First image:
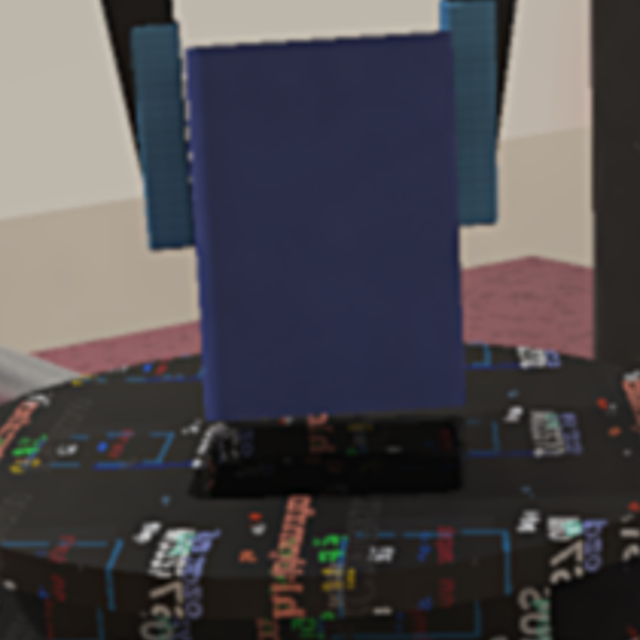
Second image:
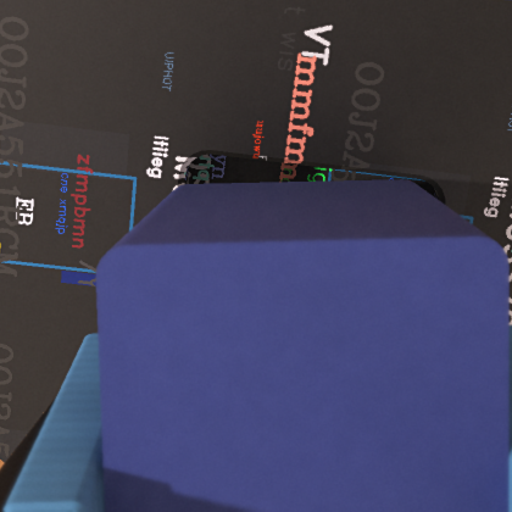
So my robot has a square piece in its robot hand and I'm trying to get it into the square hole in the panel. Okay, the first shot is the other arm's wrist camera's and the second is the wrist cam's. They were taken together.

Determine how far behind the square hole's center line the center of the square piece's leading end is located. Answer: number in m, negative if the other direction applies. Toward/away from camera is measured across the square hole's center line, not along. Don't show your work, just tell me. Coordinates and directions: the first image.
0.000
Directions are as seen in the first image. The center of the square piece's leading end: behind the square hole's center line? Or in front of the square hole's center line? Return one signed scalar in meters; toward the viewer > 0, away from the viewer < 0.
0.000
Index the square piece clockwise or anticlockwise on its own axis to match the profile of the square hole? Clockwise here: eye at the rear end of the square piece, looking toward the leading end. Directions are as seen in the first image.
Clockwise
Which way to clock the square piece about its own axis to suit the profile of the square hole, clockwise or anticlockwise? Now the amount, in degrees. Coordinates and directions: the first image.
Clockwise, 8°
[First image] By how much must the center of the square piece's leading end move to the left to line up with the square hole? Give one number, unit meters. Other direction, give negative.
0.000
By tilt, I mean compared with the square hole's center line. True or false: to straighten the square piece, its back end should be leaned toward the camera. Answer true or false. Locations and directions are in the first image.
true
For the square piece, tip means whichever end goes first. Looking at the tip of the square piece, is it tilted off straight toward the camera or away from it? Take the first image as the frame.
Toward
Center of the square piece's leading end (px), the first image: (327, 403)
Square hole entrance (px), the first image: (332, 454)
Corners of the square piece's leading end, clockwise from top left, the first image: (204, 402), (433, 388), (469, 405), (206, 421)
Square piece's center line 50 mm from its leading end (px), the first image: (313, 98)
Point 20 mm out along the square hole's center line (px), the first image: (326, 339)
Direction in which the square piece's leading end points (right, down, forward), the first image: [0.06, 0.99, 0.16]
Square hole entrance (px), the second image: (300, 287)
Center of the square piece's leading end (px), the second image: (298, 306)
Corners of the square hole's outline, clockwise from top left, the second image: (186, 153), (443, 183), (403, 410), (164, 385)
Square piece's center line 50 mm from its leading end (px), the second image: (305, 416)
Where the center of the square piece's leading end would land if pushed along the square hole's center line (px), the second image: (297, 285)
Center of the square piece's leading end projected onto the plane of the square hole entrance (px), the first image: (330, 454)
